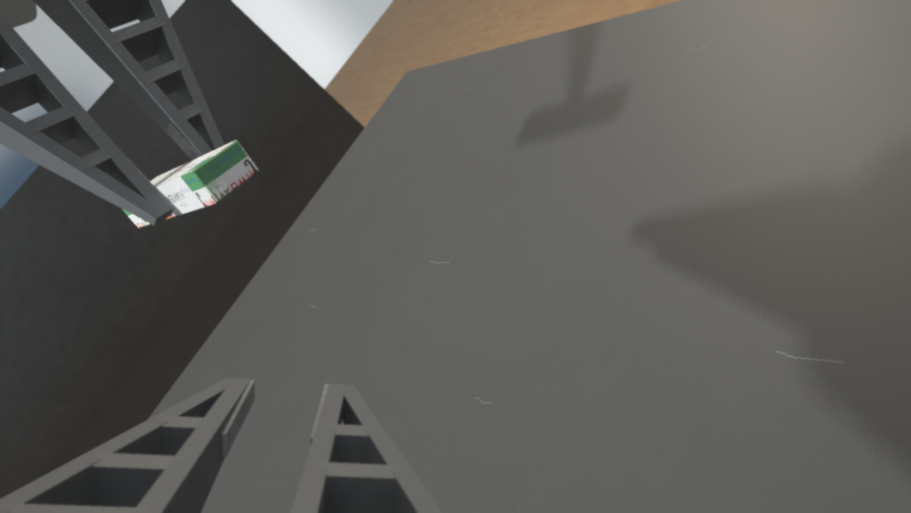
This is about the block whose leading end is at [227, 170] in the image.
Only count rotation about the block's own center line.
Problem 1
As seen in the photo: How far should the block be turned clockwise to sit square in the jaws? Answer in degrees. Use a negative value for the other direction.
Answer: 4.7
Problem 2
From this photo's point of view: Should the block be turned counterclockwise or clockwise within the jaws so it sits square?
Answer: Clockwise
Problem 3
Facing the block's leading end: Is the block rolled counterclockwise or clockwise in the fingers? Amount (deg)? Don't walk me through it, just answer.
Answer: Counterclockwise, 4.7°
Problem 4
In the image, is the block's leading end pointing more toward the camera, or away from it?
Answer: Toward
